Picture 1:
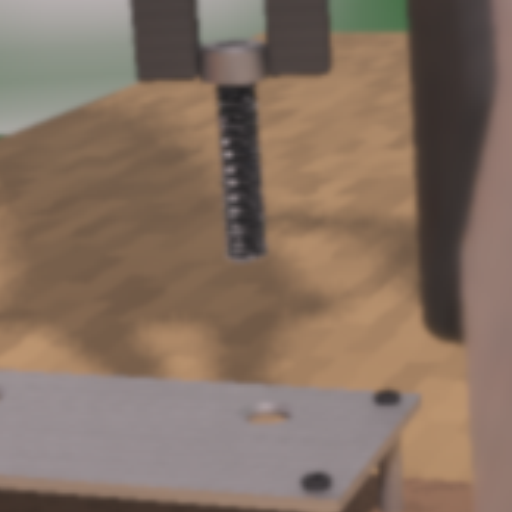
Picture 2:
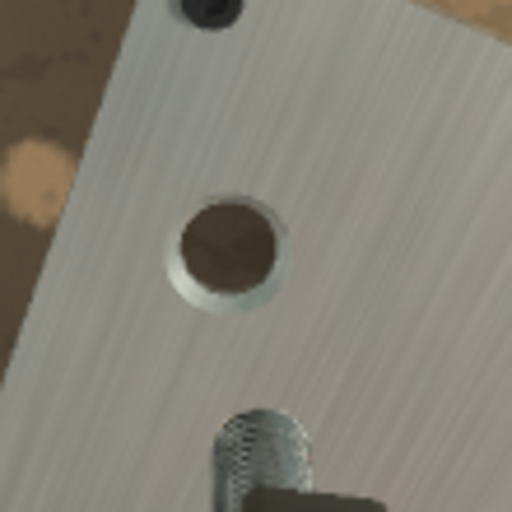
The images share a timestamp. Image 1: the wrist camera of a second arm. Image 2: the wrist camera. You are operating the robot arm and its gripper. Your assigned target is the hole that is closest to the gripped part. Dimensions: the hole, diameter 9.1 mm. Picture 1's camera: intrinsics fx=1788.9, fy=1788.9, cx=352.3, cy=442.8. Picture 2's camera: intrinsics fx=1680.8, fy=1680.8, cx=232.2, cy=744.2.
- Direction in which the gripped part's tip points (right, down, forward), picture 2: [-0.01, -0.65, 0.76]
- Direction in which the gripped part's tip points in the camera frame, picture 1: [0.04, 0.93, 0.35]
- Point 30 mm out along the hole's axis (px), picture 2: (233, 418)
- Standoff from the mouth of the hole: 31 mm
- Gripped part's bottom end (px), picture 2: (261, 449)
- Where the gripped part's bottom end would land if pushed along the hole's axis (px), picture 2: (252, 274)
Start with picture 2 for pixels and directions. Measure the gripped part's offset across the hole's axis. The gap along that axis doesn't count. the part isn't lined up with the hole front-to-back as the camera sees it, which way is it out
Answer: back, away from the camera
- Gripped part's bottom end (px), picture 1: (247, 256)
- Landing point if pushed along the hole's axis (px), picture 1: (258, 417)
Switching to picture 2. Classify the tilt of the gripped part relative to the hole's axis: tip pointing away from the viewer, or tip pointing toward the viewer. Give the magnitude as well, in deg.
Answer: 0 degrees
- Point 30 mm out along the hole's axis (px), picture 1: (257, 260)
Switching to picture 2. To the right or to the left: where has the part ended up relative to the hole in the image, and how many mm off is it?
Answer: To the right, 2 mm
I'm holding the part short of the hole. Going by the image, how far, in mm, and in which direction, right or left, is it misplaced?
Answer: 2 mm, right
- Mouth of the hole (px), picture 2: (228, 255)
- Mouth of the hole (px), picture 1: (267, 412)
